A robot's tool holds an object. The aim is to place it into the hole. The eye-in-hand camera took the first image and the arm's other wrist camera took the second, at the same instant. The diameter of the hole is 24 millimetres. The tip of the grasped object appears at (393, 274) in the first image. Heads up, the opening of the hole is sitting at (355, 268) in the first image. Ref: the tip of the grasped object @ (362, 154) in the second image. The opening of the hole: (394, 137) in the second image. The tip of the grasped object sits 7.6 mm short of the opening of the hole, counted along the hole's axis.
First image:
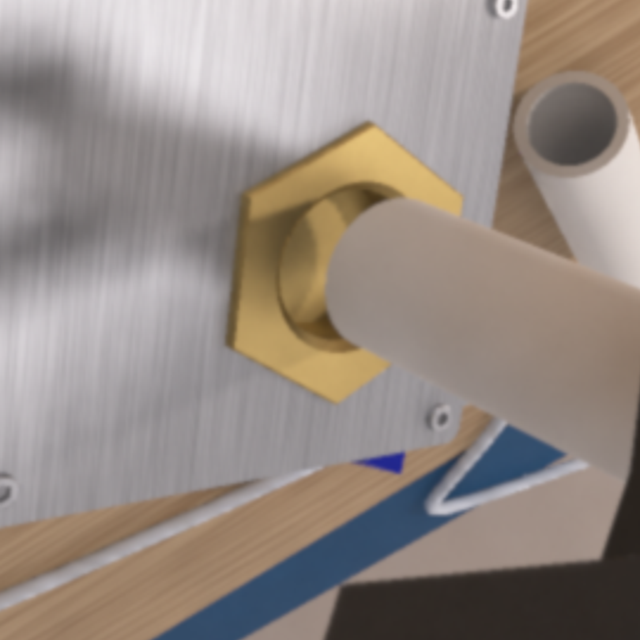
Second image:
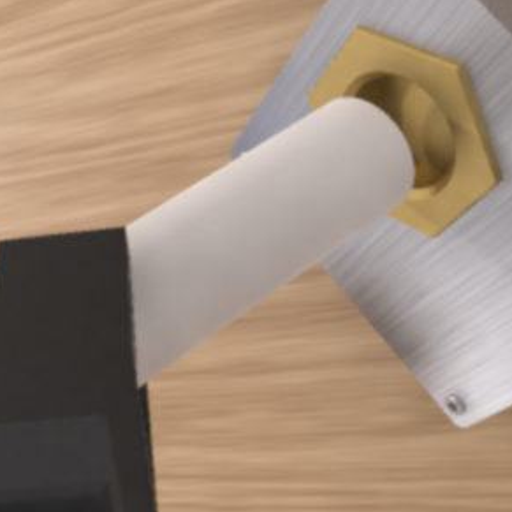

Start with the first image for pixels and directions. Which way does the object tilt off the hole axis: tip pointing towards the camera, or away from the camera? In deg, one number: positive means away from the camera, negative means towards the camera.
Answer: 0
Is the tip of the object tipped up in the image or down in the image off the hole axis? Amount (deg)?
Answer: 0°
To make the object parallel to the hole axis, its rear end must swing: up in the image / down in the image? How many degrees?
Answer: 0°
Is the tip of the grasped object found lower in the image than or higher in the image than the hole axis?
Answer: higher
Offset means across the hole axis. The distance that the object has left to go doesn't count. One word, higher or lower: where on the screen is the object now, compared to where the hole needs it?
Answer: higher
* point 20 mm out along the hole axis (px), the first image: (441, 307)
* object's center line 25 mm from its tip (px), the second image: (271, 214)
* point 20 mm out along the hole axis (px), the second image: (324, 183)
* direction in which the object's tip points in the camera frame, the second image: [0.78, -0.48, 0.41]
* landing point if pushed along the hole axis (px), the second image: (388, 137)
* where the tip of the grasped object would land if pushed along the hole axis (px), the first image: (361, 260)
